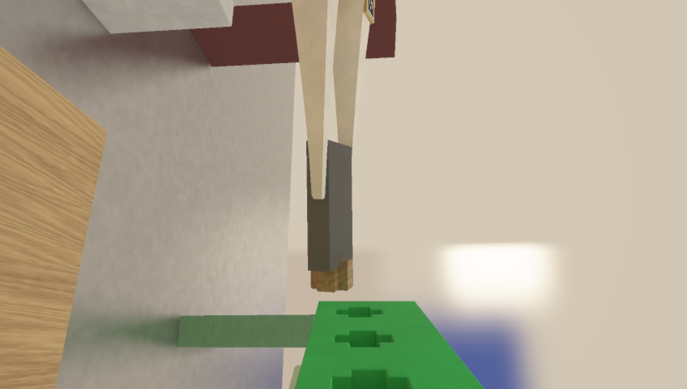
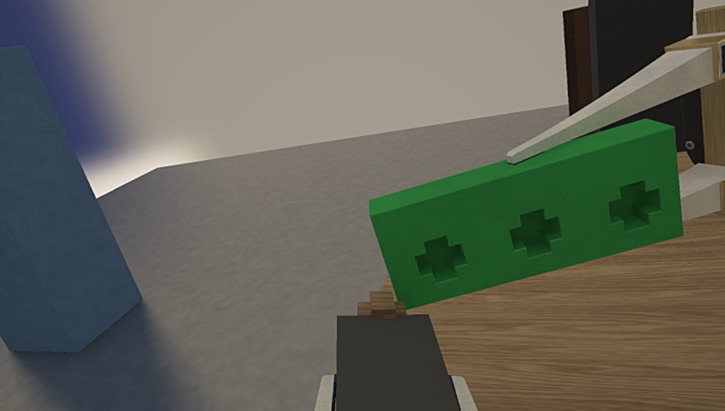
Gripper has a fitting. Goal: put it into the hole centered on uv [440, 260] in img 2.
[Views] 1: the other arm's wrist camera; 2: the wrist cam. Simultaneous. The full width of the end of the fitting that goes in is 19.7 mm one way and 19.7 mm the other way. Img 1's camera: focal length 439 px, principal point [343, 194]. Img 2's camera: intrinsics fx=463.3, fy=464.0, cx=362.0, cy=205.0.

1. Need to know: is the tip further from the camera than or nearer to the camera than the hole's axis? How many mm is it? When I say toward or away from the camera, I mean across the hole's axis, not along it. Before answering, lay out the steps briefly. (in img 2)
Img 2: tip at [380, 310], hole at [440, 260]
Img 1: tip at [332, 287], hole at [359, 311]
Let g be the gap along the axis, d the offset away from img 2's camera, and s the offset to the right in img 2
s ≈ -29.4 mm
In img 2 it looks 12.0 mm out along the axis: 0.47 g + 0.87 d + 0.14 s = 12.0
In img 1 it looks 11.6 mm out along the axis: 0.98 g + 0.01 d - 0.22 s = 11.6
Solving: g = 5.1 mm, d = 15.8 mm
So: further, 15.8 mm

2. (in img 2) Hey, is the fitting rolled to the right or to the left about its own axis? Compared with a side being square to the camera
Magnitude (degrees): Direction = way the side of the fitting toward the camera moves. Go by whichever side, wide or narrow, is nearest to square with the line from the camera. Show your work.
Across its tip, its midline runs from [358, 311] to [401, 310]
Square to the camera, that would run from [358, 314] to [401, 307]
So it's rolled about 9° to the right
So: right, 9°

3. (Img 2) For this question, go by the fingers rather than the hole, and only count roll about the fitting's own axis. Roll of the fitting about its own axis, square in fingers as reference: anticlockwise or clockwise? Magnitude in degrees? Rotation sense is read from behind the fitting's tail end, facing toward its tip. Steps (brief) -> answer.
Across its tip, its midline runs from [358, 311] to [401, 310]
Square in the fingers, that would run from [358, 311] to [401, 310]
So it's rolled about 0°
So: 0°

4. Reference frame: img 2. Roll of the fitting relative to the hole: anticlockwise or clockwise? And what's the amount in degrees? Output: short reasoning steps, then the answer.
Across its tip, its midline runs from [358, 311] to [401, 310]
Matched to the hole, that would run from [359, 317] to [401, 304]
So it's rolled about 18° clockwise
So: clockwise, 18°

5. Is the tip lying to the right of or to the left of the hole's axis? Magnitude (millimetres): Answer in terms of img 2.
left, 29.4 mm

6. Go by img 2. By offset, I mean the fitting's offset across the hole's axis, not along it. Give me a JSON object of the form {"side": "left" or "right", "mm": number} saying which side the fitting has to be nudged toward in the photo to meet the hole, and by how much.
{"side": "right", "mm": 29.4}

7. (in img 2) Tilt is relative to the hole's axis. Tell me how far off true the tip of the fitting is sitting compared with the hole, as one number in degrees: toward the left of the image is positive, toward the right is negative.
3°

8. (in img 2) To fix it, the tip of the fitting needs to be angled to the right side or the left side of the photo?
It needs to be angled to the right side.
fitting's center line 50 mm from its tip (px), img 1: [331, 190]
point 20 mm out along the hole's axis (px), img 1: [359, 265]
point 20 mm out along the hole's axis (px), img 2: [449, 284]
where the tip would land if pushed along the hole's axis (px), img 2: [379, 304]
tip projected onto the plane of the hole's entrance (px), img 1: [332, 297]
